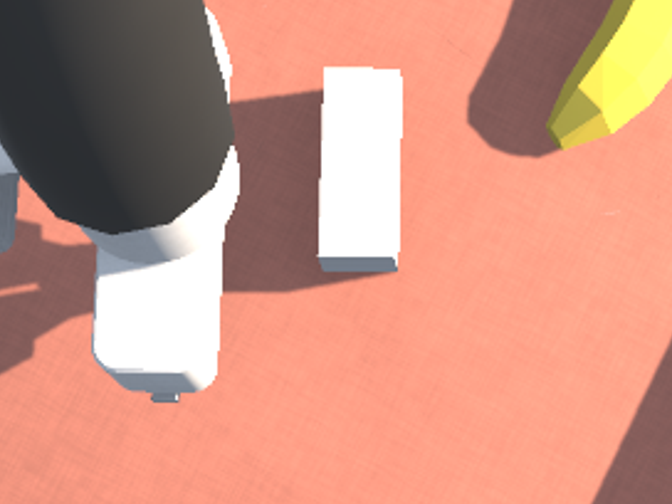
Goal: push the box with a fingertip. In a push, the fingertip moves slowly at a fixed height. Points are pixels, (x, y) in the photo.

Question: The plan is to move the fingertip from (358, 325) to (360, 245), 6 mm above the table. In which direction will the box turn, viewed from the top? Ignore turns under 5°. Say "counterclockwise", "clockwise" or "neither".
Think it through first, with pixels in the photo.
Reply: In the photo, it goes mostly up.
The center of mass is at (361, 170).
The push's line passes through the center of mass.
Pushing up, through the center of mass, slides it with almost no turn.
Answer: neither
